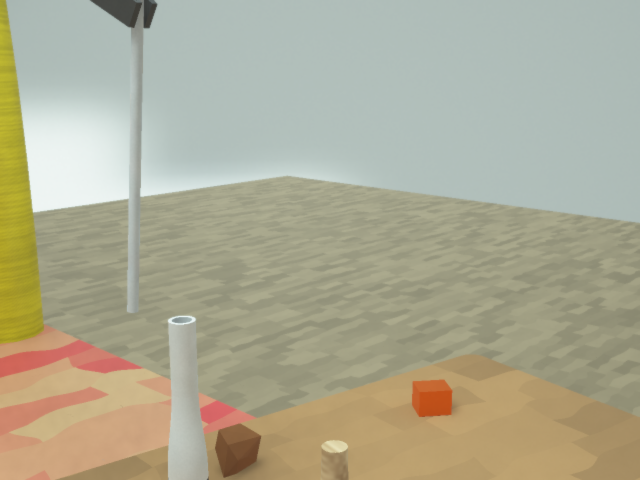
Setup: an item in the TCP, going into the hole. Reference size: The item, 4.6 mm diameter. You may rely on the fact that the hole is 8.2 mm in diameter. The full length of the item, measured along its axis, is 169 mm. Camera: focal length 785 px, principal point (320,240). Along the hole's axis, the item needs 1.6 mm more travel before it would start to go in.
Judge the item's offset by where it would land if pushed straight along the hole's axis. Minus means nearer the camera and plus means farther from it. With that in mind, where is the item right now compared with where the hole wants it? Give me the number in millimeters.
+11.0 mm

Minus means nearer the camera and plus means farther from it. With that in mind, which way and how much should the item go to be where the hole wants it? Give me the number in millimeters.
-11.0 mm

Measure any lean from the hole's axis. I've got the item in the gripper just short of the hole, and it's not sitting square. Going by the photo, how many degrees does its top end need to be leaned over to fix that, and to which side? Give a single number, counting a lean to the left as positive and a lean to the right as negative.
4°

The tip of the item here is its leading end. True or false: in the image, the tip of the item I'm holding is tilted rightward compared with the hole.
False

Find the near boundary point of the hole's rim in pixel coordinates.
(182,323)

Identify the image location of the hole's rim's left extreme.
(171,320)

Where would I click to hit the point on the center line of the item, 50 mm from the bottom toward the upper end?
(134,190)

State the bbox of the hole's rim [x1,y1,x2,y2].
[171, 316, 192, 323]

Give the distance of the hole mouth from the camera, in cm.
32.2 cm

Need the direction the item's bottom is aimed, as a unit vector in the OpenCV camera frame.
[-0.07, 0.97, 0.21]
